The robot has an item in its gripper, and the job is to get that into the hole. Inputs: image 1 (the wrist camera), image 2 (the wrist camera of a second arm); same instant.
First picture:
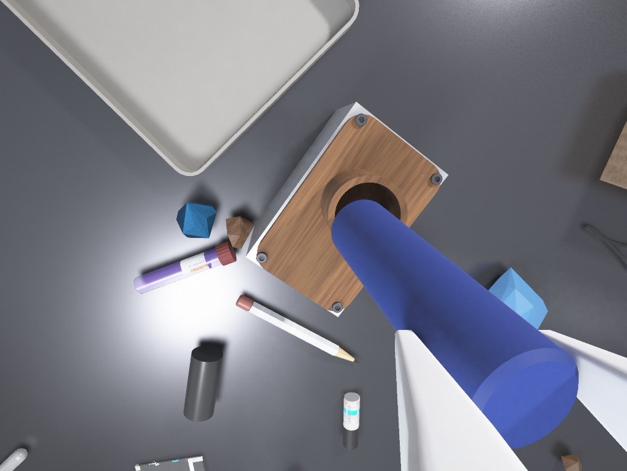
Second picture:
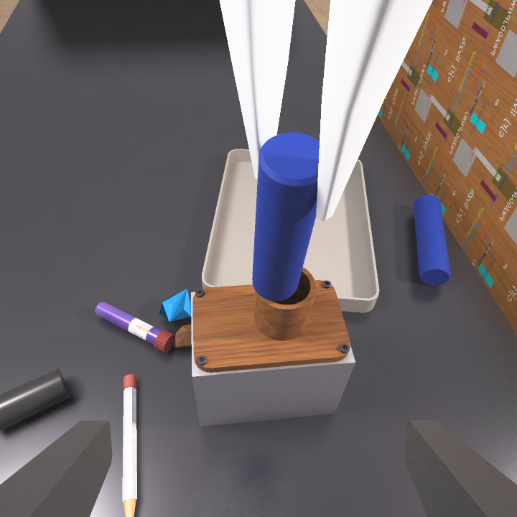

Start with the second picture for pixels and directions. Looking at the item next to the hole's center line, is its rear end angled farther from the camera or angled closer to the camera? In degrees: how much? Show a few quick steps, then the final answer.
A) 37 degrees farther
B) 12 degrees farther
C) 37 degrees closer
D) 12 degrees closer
If it were straight, the item would be seen about 39° from end-on
It's seen about 27° from end-on
Its rear end leans 39 - 27 = 12° closer to the camera, so its tip points farther from the camera
Answer: D
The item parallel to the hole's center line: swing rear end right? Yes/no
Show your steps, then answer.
Tip at [275, 281]
50 mm back along its center line: [281, 240]
If it were straight, that would be at [280, 225]
The difference has a component of 2.7 px right
At about 1.79 px/mm, that's 2.7 / 1.79 = 1.5 mm
Its rear end leans asin(1.5 / 50) = 2° that way, so its tip points left
Answer: No
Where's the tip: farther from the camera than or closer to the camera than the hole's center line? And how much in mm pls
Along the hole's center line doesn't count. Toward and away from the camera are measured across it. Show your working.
The second picture: tip at [275, 281], hole at [285, 284]
The first picture: tip at [359, 227], hole at [367, 216]
Let g be the gap along the axis, d the offset away from the second picture's camera, and s the offset to the right in the second picture
s ≈ -6.9 mm
In the second picture it looks 1.0 mm out along the axis: 0.63 g + 0.78 d + 0.01 s = 1.0
In the first picture it looks 1.0 mm out along the axis: 0.28 g - 0.95 d + 0.11 s = 1.0
Solving: g = 2.9 mm, d = -1.0 mm
Answer: Closer, 1.0 mm
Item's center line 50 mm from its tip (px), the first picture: [403, 274]
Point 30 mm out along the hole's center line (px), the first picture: [382, 229]
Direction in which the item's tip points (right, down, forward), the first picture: [-0.24, -0.37, 0.90]
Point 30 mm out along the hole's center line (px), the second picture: [289, 253]
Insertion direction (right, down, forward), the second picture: [-0.03, 0.67, 0.74]
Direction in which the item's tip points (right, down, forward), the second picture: [-0.04, 0.49, 0.87]
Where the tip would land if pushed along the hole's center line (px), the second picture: [274, 284]
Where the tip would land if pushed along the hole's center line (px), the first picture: [358, 226]
